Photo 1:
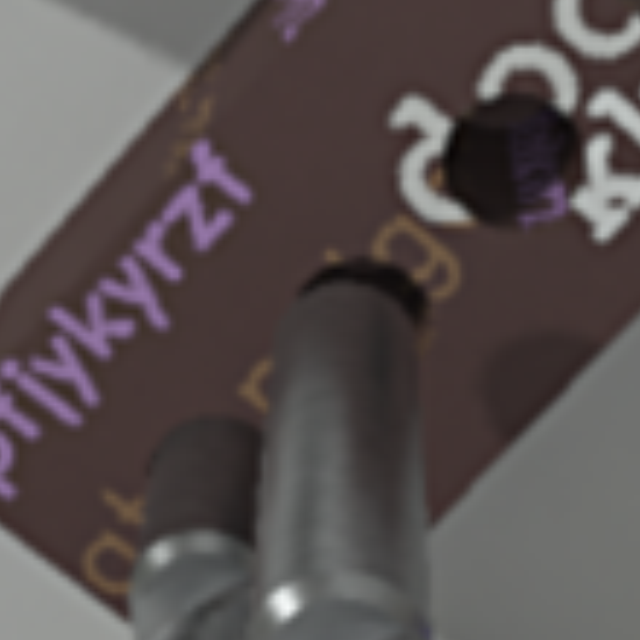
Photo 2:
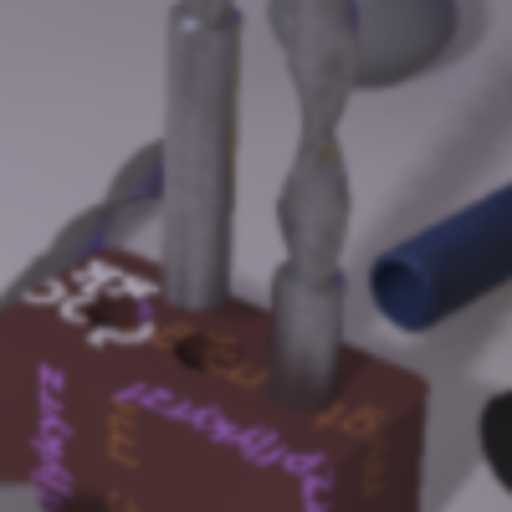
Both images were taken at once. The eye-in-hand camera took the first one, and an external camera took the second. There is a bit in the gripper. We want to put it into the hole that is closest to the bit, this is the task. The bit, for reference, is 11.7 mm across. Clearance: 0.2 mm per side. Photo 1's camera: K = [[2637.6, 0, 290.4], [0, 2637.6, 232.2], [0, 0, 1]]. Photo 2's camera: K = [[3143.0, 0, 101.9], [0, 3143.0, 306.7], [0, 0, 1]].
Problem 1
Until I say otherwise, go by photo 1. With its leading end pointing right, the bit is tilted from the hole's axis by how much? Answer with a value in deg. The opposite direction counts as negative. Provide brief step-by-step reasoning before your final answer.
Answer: Leading end at (344, 345)
30 mm back along its center line: (342, 506)
If it were straight, that would be at (341, 506)
The difference has a component of 0.8 px right
At about 14.36 px/mm, that's 0.8 / 14.36 = 0.1 mm
Its rear end leans asin(0.1 / 30) = 0° that way
So: 0

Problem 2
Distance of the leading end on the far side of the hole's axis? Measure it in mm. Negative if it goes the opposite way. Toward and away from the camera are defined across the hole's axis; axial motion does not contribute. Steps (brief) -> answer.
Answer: Photo 1: leading end at (344, 345), hole at (362, 324)
Photo 2: leading end at (195, 296), hole at (209, 351)
Let g be the gap along the axis, d the offset away from photo 1's camera, and s the offset to the right in photo 1
s ≈ -1.4 mm
In photo 1 it looks 1.7 mm out along the axis: 0.37 g + 0.93 d + 0.01 s = 1.7
In photo 2 it looks 9.0 mm out along the axis: 0.84 g + 0.04 d + 0.54 s = 9.0
Solving: g = 11.7 mm, d = -2.8 mm
So: -2.8
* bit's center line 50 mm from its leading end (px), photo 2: (204, 23)
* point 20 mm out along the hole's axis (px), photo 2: (213, 248)
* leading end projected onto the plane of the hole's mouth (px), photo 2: (193, 356)
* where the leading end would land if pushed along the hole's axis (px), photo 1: (345, 293)
